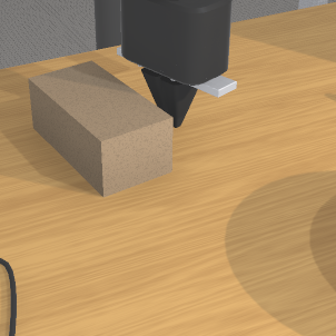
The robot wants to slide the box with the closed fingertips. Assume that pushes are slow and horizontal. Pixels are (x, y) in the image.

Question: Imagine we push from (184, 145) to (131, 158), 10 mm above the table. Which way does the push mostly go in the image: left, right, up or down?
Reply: left

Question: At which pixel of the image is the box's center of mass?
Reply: (97, 123)

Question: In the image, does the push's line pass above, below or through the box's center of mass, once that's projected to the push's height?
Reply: Below it

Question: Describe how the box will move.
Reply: It slides, and turns clockwise by about 25° (seen from above).
